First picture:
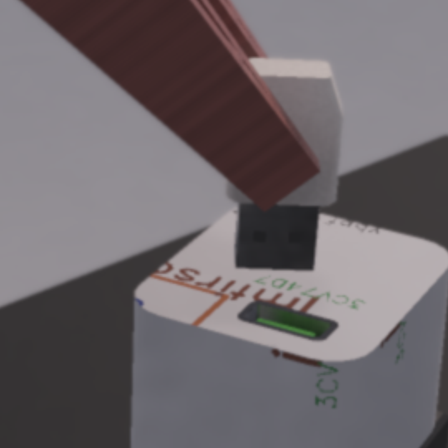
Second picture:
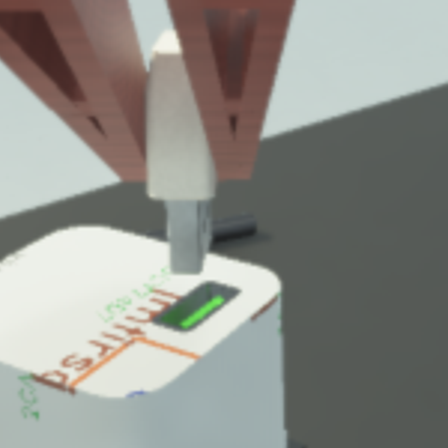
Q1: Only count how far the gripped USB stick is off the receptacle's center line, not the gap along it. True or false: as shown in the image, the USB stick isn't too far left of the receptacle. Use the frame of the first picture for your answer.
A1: False
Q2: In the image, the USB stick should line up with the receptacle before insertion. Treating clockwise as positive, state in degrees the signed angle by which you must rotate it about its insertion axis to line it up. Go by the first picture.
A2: +29°
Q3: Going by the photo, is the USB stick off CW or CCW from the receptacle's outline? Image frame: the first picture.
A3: It's off 29° CCW.
